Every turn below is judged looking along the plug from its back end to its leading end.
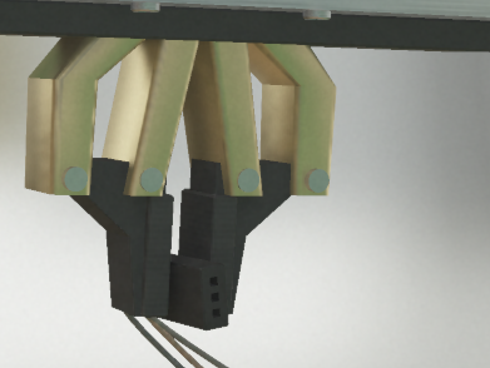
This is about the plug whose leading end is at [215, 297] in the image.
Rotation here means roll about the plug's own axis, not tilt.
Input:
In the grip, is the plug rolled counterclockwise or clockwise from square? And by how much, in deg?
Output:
Clockwise, 8.3 degrees
